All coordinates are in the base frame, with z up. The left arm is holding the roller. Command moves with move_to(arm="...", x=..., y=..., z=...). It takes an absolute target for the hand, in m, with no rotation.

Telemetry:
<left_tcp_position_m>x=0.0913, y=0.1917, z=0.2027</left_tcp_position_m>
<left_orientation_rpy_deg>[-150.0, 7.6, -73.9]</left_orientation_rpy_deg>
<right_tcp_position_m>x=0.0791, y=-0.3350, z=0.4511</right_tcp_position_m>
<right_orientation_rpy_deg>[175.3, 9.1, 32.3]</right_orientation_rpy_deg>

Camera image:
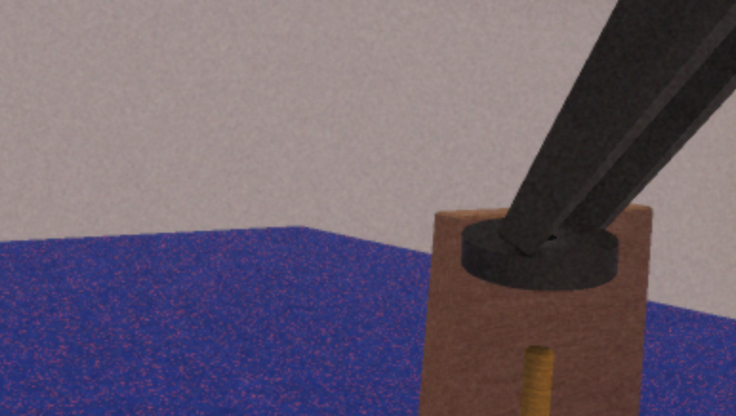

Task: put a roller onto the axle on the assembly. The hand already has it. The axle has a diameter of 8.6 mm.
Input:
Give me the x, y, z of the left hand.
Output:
x=0.0913, y=0.1917, z=0.2027
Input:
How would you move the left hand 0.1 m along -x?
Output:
move_to(arm="left", x=-0.0087, y=0.1917, z=0.2027)
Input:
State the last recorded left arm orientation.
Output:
[-150.0, 7.6, -73.9]
